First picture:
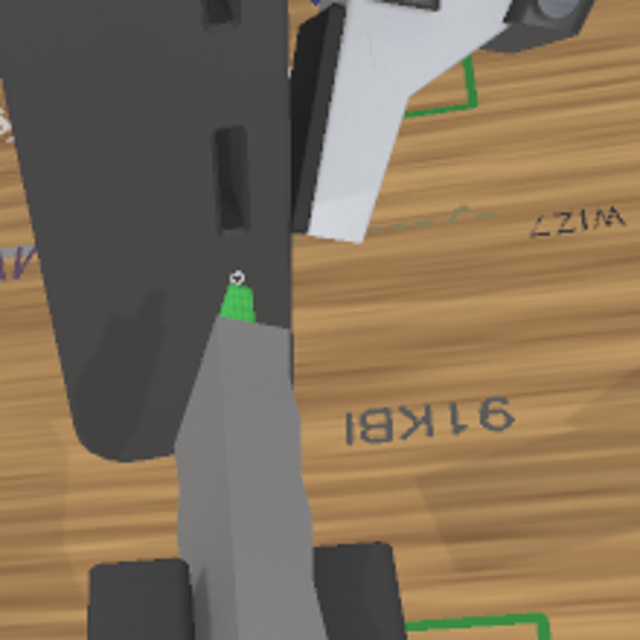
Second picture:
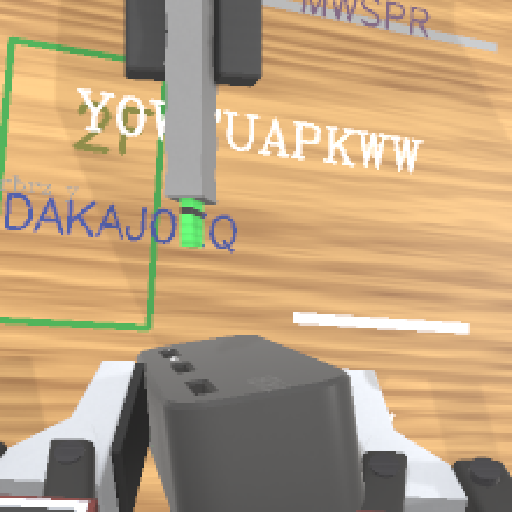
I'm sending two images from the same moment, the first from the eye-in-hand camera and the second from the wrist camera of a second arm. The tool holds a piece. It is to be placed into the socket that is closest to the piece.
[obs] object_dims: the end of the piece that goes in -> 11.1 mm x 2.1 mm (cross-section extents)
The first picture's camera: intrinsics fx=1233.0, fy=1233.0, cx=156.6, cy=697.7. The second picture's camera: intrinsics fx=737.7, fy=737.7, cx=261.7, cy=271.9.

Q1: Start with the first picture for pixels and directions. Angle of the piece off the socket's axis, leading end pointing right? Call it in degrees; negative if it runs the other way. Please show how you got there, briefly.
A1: Leading end at (224,331)
30 mm back along its center line: (242,572)
If it were straight, that would be at (290,566)
The difference has a component of 48.3 px left
At about 12.45 px/mm, that's 48.3 / 12.45 = 3.9 mm
Its tail end leans asin(3.9 / 30) = 7° that way, so its leading end points right
Final answer: 7
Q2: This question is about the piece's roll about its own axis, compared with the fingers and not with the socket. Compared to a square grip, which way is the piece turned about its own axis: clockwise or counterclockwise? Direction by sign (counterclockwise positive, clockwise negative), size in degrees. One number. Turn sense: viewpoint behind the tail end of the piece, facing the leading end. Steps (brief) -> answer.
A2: Across its leading end, its midline runs from (214,330) to (234,333)
Square in the fingers, that would run from (214,332) to (235,330)
So it's rolled about 19° clockwise
Final answer: -19
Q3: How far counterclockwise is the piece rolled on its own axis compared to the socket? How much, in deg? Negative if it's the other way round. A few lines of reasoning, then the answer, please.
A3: Across its leading end, its midline runs from (214,330) to (234,333)
Matched to the socket, that would run from (214,332) to (235,330)
So it's rolled about 19° clockwise
Final answer: -19
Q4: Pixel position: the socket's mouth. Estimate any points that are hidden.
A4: (231,183)
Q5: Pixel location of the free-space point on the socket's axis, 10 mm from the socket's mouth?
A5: (249,240)
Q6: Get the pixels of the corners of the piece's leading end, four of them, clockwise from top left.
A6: (229,284), (250,288), (220,376), (200,373)
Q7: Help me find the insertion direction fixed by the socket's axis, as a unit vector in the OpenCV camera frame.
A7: [-0.15, -0.80, 0.58]
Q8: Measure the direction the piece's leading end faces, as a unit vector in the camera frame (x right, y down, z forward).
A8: [-0.02, -0.82, 0.57]
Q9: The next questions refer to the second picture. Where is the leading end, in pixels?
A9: (191,247)
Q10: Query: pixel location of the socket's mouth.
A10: (182,367)
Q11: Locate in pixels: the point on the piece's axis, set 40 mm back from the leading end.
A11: (192,23)
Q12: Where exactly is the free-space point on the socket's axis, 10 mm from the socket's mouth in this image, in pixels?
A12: (175,311)
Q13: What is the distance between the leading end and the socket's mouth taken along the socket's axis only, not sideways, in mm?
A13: 20.8 mm
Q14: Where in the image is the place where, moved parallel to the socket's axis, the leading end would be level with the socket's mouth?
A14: (206,362)
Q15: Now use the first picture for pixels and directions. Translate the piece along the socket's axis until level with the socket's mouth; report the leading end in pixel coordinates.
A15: (189,205)
